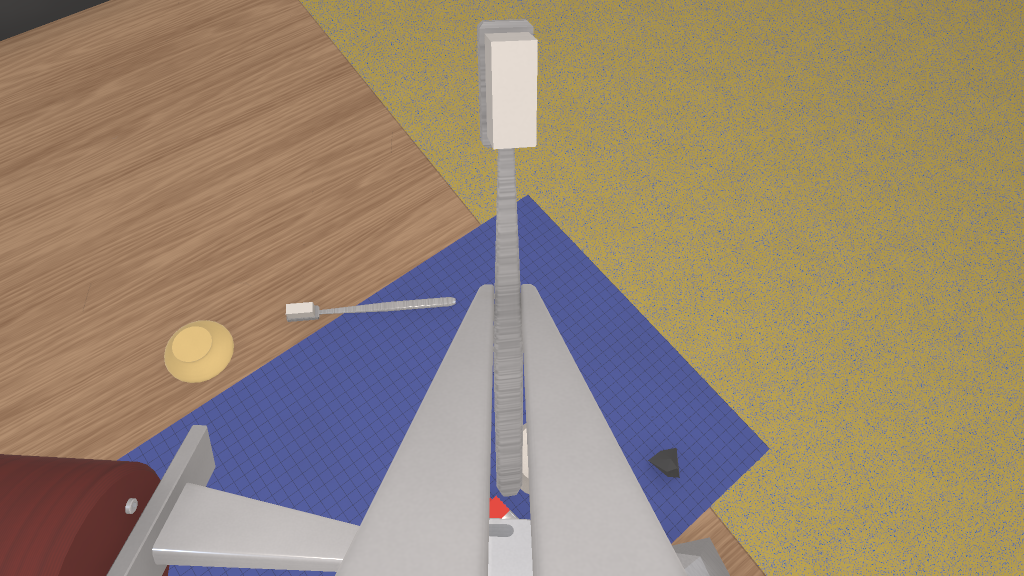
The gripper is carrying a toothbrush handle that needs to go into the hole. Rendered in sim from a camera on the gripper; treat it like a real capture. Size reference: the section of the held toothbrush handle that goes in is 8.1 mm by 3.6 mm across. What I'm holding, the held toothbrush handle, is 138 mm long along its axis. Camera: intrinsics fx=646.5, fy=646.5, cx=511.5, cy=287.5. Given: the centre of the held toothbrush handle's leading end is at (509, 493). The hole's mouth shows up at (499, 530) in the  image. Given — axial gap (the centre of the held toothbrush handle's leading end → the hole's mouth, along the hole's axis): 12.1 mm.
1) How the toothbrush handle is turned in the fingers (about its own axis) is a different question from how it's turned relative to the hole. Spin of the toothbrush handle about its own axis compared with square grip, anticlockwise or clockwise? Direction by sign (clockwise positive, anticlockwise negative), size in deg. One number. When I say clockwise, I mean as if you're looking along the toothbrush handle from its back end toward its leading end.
-9

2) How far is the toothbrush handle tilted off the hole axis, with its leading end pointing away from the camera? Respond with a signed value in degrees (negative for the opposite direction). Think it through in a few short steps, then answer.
If it were straight, the toothbrush handle would be seen about 40° from end-on
It's seen about 41° from end-on
Its back end leans 41 - 40 = 1° further from the camera, so its leading end points nearer to the camera
=> -1

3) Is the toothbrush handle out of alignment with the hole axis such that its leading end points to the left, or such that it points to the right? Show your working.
Leading end at (509, 493)
50 mm back along its center line: (508, 366)
If it were straight, that would be at (519, 368)
The difference has a component of 10.8 px to the left
At about 3.67 px/mm, that's 10.8 / 3.67 = 2.9 mm
Its back end leans asin(2.9 / 50) = 3° that way, so its leading end points to the right
=> Right

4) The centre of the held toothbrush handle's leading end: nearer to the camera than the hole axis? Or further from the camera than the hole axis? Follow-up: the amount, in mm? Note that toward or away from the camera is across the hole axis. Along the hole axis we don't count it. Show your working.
Leading end at (509, 493), hole at (499, 530)
Gap along the axis ≈ 12.1 mm
Pushed straight in, it lands at (507, 518)
Its miss has a component of 12.1 px further from the camera
Scale that way ≈ 2.63 px/mm
Offset = 12.1 / 2.63 = 4.6 mm
=> 4.6 mm further

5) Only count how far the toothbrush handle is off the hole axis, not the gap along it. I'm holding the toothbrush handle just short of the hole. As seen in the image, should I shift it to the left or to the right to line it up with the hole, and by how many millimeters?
To the left, 2.5 mm

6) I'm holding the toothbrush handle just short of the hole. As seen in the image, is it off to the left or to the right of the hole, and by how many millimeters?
To the right, 2.5 mm

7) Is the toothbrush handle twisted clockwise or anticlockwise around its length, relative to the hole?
Anticlockwise

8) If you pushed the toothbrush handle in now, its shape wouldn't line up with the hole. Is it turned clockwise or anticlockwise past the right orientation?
It's turned anticlockwise past it.

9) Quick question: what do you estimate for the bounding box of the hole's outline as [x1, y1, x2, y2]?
[484, 523, 513, 536]

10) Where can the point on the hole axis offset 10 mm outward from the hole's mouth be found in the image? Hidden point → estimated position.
(500, 509)

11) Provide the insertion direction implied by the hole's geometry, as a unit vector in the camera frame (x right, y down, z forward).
[-0.05, 0.85, 0.53]

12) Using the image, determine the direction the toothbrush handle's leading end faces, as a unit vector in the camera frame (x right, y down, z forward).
[0.01, 0.86, 0.51]
